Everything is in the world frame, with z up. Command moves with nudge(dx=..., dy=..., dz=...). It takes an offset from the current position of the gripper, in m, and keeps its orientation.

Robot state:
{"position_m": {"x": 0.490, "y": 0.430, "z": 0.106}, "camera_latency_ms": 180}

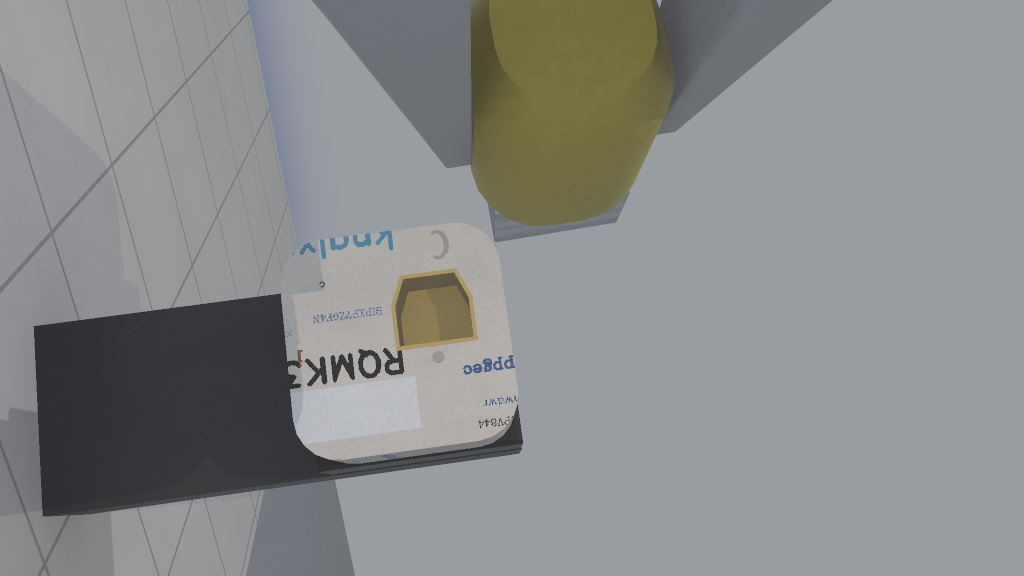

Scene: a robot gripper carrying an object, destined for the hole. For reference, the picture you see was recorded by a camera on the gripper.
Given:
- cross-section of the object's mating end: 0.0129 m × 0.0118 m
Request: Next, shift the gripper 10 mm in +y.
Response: nudge(dx=0.000, dy=0.010, dz=0.000)

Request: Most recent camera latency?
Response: 180 ms
